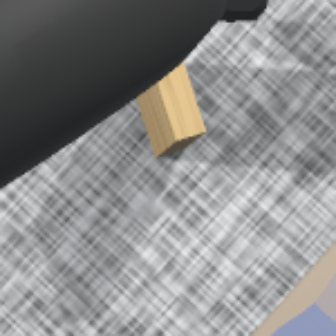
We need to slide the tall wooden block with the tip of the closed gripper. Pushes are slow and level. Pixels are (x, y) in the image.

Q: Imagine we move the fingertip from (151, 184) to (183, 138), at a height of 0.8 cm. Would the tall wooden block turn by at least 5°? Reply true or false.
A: true
